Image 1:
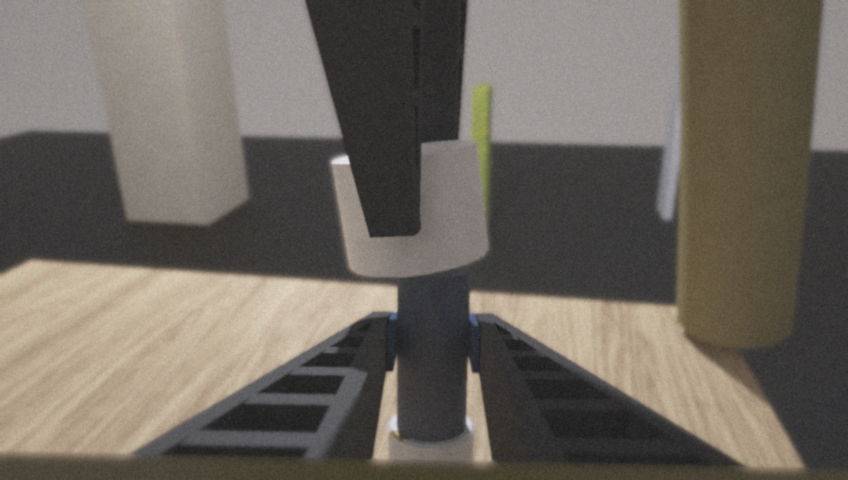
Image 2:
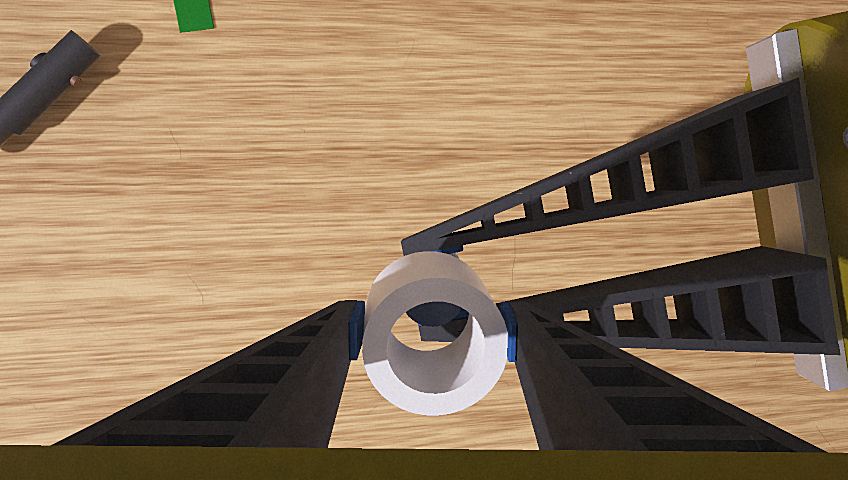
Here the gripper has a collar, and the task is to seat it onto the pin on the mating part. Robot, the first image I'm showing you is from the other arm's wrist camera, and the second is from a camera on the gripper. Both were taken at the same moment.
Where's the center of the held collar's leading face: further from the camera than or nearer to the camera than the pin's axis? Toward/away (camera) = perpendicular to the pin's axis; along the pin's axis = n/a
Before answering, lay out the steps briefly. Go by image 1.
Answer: Leading end at (419, 255), pin at (434, 268)
Gap along the axis ≈ 2.3 mm
Pushed straight on, it lands at (418, 266)
Its miss has a component of 1.9 px further from the camera
Scale that way ≈ 1.14 px/mm
Offset = 1.9 / 1.14 = 1.7 mm
Answer: further

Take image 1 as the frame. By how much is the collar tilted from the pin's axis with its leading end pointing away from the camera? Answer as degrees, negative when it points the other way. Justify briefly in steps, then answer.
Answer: Leading end at (419, 255)
10 mm back along its center line: (412, 208)
If it were straight, that would be at (419, 207)
The difference has a component of 0.3 px nearer to the camera
At about 0.68 px/mm, that's 0.3 / 0.68 = 0.4 mm
Its rear end leans asin(0.4 / 10) = 2° that way, so its leading end points further from the camera
Answer: 2

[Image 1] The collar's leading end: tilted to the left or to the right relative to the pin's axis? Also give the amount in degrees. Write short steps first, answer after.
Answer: Leading end at (419, 255)
10 mm back along its center line: (412, 208)
If it were straight, that would be at (419, 207)
The difference has a component of 7.3 px to the left
At about 4.95 px/mm, that's 7.3 / 4.95 = 1.5 mm
Its rear end leans asin(1.5 / 10) = 9° that way, so its leading end points to the right
Answer: right, 9 degrees

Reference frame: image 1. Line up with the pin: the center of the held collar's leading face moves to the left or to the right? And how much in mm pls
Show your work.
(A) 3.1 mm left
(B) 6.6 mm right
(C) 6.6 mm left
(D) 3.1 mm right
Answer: Leading end at (419, 255), pin at (434, 268)
Gap along the axis ≈ 2.3 mm
Pushed straight on, it lands at (418, 266)
Its miss has a component of 15.2 px to the left
Scale that way ≈ 4.88 px/mm
Offset = 15.2 / 4.88 = 3.1 mm
Answer: D

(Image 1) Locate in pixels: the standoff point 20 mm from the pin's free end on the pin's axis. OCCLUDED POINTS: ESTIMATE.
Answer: (435, 170)

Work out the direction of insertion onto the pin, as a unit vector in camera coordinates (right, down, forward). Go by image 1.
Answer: [-0.01, 0.98, 0.19]

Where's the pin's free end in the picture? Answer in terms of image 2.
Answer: (432, 295)

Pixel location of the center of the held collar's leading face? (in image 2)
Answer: (427, 311)

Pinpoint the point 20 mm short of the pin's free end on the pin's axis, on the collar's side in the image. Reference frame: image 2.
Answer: (432, 312)

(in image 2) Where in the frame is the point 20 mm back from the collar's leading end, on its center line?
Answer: (435, 345)

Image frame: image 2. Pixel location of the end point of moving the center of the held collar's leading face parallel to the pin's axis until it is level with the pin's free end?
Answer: (427, 309)

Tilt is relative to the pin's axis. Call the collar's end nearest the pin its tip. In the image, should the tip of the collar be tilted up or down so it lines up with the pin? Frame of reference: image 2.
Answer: down
